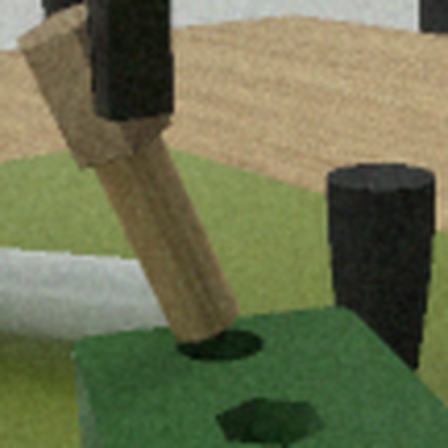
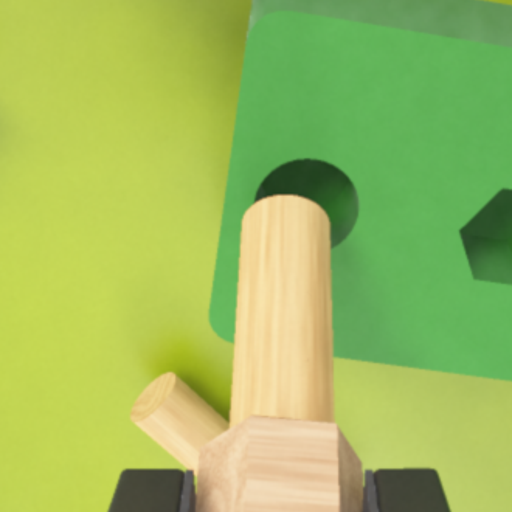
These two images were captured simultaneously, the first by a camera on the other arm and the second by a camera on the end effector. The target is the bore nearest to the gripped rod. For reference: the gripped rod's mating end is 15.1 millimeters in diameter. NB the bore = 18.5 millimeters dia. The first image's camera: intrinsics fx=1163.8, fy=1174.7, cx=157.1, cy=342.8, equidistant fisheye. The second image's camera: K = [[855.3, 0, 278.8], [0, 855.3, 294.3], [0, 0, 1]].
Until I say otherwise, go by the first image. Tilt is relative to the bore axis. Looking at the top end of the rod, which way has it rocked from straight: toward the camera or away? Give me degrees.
Toward the camera, 7°

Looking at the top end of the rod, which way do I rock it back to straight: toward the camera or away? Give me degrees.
Away from the camera, 7°

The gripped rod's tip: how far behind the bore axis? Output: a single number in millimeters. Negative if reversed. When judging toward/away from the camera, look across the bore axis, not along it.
3

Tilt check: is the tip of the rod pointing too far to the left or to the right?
right

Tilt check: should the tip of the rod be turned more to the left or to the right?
left

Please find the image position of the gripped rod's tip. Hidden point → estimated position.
[206, 320]

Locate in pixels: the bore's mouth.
[220, 344]

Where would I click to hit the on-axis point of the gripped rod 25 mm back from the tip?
[159, 219]

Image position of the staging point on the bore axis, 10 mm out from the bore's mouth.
[218, 299]

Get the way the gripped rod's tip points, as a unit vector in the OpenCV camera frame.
[0.40, 0.80, 0.44]

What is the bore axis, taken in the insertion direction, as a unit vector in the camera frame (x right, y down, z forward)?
[0.06, 0.93, 0.37]

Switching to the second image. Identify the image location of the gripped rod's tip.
[285, 226]

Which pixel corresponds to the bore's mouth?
[306, 208]

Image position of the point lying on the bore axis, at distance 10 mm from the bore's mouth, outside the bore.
[307, 233]

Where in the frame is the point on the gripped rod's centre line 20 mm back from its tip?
[284, 319]

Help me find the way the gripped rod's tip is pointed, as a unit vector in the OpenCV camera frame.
[0.02, -0.78, 0.62]

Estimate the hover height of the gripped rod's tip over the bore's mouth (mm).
4 mm

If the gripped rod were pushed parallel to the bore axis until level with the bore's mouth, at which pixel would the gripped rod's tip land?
[285, 215]

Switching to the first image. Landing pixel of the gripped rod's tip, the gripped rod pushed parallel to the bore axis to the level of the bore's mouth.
[207, 340]

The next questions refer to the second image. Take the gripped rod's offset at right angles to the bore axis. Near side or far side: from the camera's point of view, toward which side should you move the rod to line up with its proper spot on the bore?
Near side

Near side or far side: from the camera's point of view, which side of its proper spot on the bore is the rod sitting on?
Far side
